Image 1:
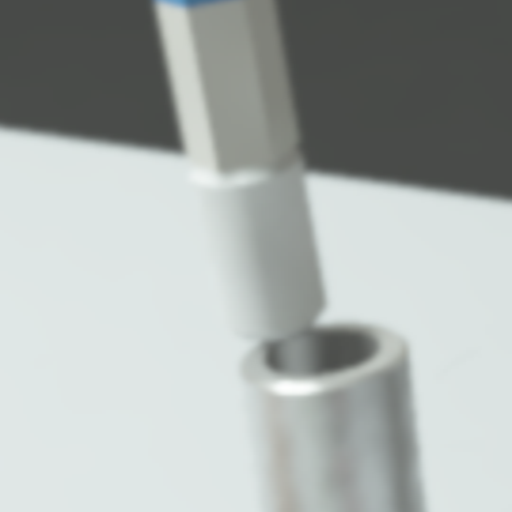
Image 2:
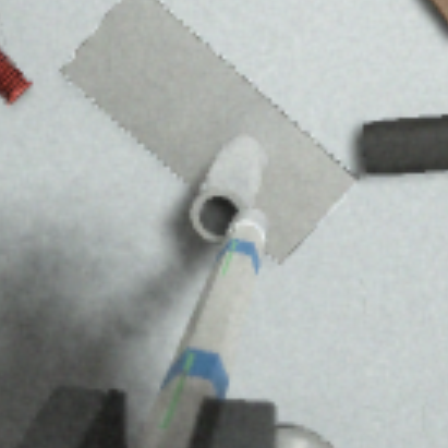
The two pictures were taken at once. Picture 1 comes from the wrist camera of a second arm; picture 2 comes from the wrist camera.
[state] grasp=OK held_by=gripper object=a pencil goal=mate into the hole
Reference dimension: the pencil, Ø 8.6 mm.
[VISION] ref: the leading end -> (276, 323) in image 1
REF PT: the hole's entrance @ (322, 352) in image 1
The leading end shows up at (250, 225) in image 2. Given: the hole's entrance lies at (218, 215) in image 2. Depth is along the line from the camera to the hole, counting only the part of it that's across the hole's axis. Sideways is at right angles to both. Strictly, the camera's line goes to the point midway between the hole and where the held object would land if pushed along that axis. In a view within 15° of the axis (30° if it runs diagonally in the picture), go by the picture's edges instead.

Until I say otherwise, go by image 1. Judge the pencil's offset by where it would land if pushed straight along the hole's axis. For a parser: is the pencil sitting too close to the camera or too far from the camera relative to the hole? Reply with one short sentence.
It is too far from the camera.

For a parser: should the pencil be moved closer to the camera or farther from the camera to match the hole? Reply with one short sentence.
It should be moved closer to the camera.
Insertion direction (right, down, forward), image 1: [0.16, 0.89, 0.43]
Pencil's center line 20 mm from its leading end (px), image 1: (231, 87)

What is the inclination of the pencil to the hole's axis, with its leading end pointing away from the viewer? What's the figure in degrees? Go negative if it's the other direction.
2
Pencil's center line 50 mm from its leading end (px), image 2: (227, 290)
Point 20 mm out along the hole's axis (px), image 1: (290, 105)

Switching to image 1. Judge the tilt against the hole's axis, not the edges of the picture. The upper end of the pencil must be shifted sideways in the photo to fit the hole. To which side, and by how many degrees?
Right, 3°

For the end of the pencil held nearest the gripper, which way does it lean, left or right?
left
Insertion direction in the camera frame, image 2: [-0.03, -0.26, 0.96]
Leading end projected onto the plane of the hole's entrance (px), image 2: (250, 225)
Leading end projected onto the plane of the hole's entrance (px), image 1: (277, 327)
